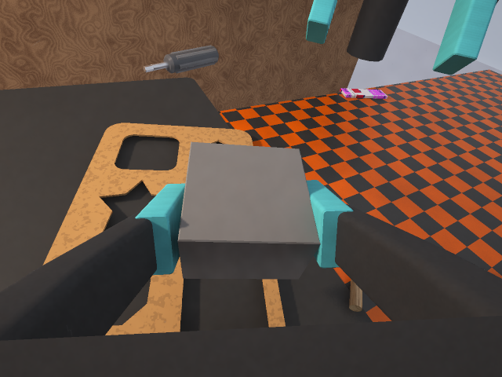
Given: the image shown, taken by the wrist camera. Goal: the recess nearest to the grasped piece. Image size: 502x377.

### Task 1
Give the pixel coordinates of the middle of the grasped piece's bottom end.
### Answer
(240,229)

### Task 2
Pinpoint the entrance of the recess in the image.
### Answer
(224,287)

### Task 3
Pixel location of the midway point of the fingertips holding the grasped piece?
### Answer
(243,203)

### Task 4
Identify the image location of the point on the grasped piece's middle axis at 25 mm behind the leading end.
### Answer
(247,193)

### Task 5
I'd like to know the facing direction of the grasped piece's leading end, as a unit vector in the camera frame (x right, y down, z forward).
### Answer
[-0.13, 0.64, 0.76]

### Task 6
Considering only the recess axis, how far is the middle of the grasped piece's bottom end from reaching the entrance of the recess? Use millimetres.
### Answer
53.1 mm

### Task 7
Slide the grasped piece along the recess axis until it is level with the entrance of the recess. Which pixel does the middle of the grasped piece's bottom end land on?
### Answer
(230,287)

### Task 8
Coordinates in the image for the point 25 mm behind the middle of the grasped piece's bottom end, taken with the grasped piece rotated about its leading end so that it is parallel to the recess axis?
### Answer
(248,187)

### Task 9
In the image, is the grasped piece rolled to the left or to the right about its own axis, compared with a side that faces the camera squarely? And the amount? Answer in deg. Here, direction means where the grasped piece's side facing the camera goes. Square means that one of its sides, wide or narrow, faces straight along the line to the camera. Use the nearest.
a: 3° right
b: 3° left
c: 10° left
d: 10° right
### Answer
d

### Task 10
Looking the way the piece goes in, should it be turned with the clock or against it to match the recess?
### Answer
Against it

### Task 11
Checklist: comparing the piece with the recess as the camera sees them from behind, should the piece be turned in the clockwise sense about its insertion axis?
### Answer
No

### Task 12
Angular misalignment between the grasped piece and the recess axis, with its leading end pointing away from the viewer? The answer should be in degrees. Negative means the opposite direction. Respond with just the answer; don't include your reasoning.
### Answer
6

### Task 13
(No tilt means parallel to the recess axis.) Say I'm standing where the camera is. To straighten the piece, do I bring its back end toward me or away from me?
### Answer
Away
